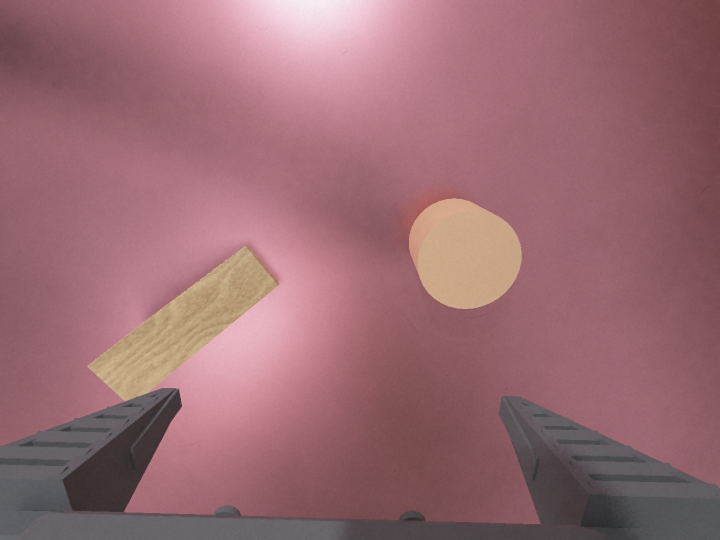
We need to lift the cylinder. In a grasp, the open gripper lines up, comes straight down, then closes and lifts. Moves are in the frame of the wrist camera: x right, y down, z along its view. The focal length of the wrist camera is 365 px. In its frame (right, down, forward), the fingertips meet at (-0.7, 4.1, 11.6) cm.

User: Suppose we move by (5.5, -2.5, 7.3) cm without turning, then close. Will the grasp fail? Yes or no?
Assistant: Yes

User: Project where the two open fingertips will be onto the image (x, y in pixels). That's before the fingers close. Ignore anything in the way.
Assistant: (356, 300) and (552, 304)

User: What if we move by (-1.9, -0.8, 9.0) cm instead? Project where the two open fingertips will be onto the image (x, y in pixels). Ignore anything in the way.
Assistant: (226, 326) and (405, 330)

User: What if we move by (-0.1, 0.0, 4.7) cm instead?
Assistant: (229, 360) and (456, 365)

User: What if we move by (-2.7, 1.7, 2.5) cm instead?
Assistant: (142, 417) and (404, 424)

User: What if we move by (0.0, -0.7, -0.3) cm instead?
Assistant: (176, 378) and (503, 386)

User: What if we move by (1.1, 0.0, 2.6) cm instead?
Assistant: (242, 374) and (503, 380)

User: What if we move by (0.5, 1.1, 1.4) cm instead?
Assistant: (213, 413) and (498, 420)

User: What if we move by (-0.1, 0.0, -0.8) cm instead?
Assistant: (164, 406) and (506, 414)
